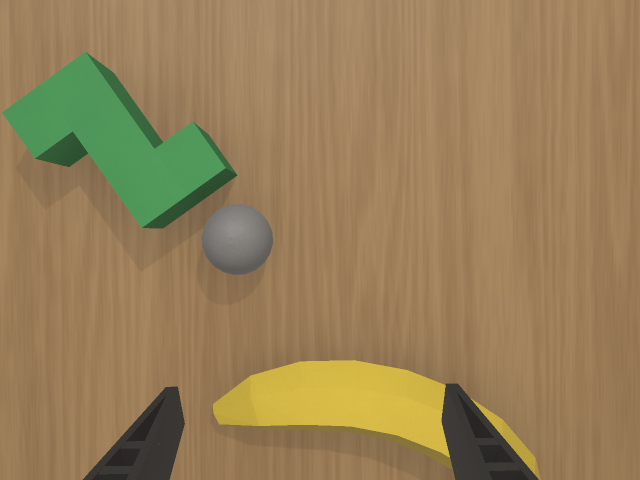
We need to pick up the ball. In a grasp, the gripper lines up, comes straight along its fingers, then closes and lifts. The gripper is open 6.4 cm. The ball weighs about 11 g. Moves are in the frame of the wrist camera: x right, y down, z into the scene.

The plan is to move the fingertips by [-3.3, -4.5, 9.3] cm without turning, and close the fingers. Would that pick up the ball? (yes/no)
no

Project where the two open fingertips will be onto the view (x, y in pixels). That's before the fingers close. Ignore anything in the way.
[165, 230] and [313, 228]
